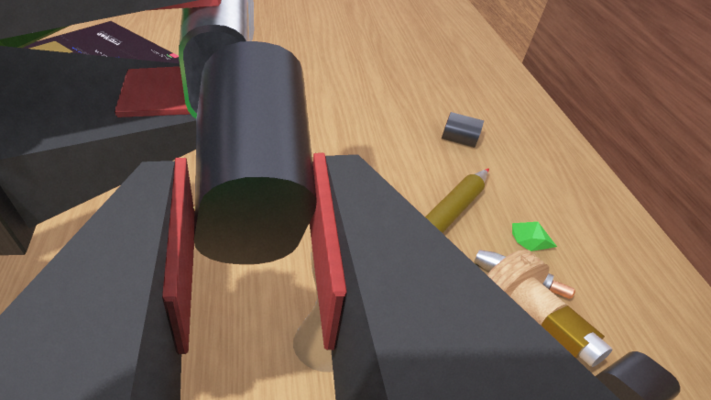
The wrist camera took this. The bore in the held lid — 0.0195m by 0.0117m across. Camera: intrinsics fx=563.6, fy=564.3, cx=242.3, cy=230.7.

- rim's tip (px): [216, 79]
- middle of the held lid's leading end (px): [247, 98]
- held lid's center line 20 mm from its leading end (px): [251, 214]
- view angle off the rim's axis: 37°
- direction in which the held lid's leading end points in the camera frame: [-0.02, -0.87, 0.49]
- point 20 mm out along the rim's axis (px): [214, 177]
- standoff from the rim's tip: 3 mm
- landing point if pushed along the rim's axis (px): [247, 85]
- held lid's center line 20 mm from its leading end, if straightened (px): [250, 202]
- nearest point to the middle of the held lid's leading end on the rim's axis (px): [216, 92]
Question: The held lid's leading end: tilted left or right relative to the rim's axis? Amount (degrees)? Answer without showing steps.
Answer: left, 1°
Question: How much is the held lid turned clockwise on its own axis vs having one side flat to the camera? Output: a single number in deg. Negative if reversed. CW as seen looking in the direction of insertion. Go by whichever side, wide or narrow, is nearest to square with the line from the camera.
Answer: 10
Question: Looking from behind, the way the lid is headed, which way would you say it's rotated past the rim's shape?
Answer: Clockwise.
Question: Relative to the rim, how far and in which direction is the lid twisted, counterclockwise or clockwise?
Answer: It's twisted 10° clockwise.
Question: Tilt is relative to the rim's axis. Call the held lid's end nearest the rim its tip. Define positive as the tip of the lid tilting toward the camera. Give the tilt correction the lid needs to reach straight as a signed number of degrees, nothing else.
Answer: -8
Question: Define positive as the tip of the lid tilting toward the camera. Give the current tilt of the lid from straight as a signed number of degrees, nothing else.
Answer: 8
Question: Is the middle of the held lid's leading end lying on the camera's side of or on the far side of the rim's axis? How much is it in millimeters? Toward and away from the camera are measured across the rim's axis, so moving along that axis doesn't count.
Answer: far side, 1 mm
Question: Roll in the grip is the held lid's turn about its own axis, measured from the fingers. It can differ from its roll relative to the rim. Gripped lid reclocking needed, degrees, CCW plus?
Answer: +10°
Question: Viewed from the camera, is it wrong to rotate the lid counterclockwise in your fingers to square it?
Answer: No
